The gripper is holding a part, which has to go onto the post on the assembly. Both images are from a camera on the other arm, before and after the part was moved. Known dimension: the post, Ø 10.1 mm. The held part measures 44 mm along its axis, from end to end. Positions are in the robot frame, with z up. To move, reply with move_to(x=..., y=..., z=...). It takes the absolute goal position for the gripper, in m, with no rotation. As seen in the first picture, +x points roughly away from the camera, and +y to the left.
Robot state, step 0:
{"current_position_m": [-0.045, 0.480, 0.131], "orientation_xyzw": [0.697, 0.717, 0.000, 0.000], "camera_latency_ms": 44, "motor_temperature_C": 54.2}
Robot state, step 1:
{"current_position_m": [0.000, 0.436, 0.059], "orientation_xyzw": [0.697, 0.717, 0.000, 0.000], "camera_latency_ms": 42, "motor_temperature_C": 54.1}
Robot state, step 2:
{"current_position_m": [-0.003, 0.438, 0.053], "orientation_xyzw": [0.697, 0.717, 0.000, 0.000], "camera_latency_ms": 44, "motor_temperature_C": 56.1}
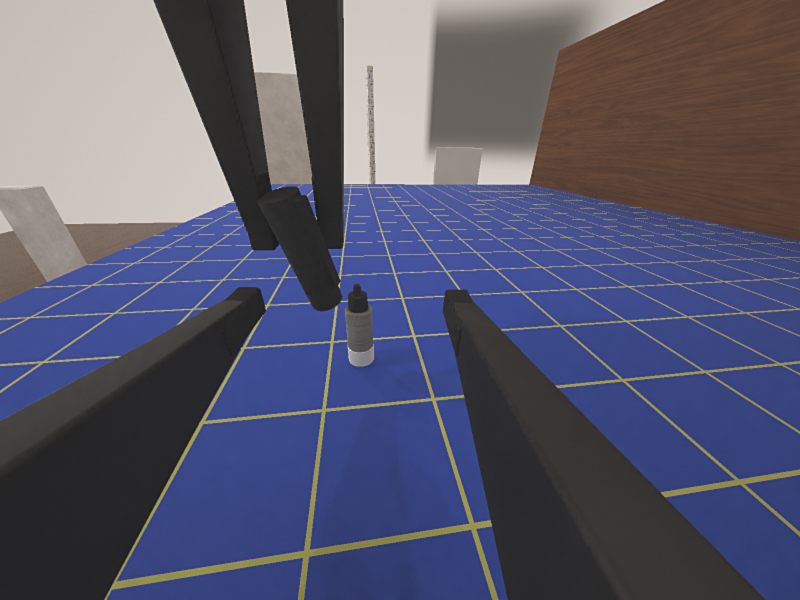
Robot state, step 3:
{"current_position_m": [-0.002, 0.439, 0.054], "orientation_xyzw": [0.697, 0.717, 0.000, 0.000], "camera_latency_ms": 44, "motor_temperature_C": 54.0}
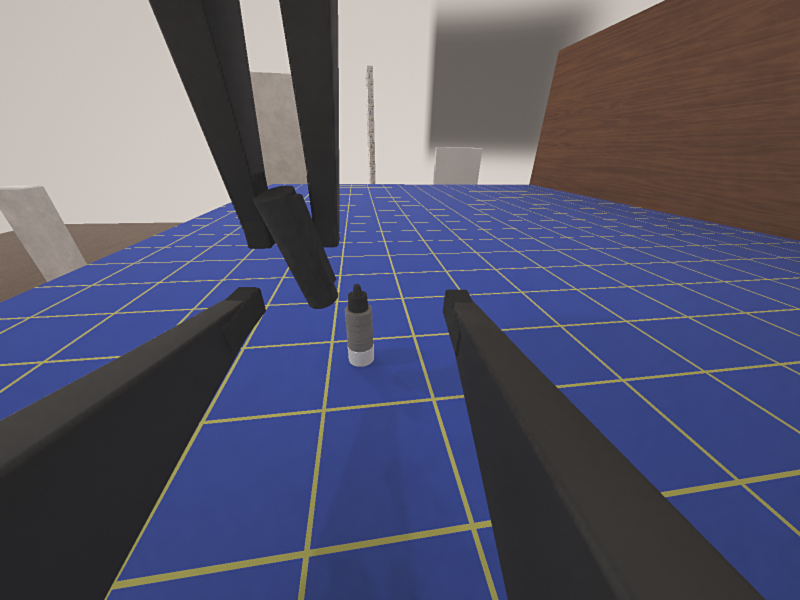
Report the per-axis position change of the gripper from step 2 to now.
[0.001, 0.001, 0.001]
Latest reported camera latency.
44 ms
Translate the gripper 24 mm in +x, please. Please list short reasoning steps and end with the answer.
Now at [-0.002, 0.439, 0.054]
Move by [0.024, 0.000, 0.000]
x: -0.002 + 0.024 = 0.022
y: 0.439 + 0.000 = 0.439
z: 0.054 + 0.000 = 0.054
Answer: move_to(x=0.022, y=0.439, z=0.054)
